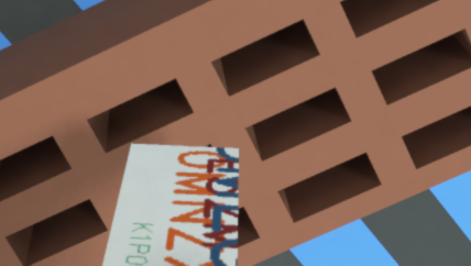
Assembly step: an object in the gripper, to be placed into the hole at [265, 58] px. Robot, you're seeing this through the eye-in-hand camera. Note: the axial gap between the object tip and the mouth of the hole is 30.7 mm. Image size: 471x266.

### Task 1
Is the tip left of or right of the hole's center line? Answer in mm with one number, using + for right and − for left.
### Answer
-18.6
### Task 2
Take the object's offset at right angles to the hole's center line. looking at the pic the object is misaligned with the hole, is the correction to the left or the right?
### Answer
to the right
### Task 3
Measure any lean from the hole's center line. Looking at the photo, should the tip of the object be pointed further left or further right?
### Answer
It should be pointed further left.
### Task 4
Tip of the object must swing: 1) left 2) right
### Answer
1
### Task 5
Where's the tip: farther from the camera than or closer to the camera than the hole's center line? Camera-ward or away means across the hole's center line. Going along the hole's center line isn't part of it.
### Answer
farther
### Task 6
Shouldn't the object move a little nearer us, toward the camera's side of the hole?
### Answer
Yes
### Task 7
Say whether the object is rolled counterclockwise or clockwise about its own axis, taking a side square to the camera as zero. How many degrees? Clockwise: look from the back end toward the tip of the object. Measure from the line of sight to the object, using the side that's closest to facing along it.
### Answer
5 deg counterclockwise
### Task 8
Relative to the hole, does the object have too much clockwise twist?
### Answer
Yes.
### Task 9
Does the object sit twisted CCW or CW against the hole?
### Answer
It sits twisted 27° CW.
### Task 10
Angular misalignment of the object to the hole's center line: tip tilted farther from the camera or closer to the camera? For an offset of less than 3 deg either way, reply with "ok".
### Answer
ok
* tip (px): (184, 162)
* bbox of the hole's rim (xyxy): [210, 18, 320, 96]
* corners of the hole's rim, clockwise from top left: (210, 61), (303, 18), (320, 54), (228, 96)
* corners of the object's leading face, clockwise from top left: (131, 143), (238, 147), (237, 181), (131, 176)
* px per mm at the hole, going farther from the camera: 4.6
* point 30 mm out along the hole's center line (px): (287, 121)
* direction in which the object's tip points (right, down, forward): [0.08, -0.35, 0.93]
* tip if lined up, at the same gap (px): (288, 123)
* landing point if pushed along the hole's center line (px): (178, 91)
